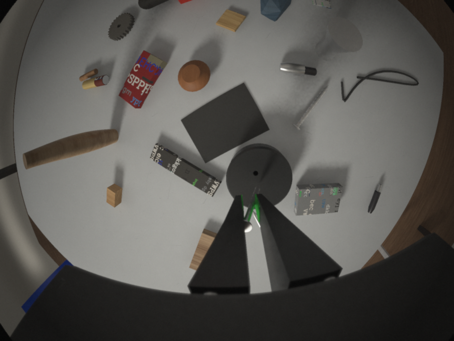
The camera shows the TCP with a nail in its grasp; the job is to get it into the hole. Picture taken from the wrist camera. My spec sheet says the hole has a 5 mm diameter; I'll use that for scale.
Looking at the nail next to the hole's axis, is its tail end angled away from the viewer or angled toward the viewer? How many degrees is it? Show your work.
Leading end at [258, 185]
50 mm back along its center line: [247, 217]
If it were straight, that would be at [261, 212]
The difference has a component of 5.4 px away from the viewer
At about 1.19 px/mm, that's 5.4 / 1.19 = 4.5 mm
Its tail end leans asin(4.5 / 50) = 5° that way, so its leading end points toward the viewer
=> Away, 5°
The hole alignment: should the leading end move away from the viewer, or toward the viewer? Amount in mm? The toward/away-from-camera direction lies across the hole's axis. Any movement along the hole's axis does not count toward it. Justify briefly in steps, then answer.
Leading end at [258, 185], hole at [255, 173]
Gap along the axis ≈ 1.6 mm
Pushed straight in, it lands at [258, 184]
Its miss has a component of 11.5 px away from the viewer
Scale that way ≈ 0.98 px/mm
Offset = 11.5 / 0.98 = 11.7 mm
=> Toward, 11.7 mm
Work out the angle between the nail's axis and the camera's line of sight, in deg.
29°
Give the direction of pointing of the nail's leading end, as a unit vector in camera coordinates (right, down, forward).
[0.29, -0.41, 0.87]
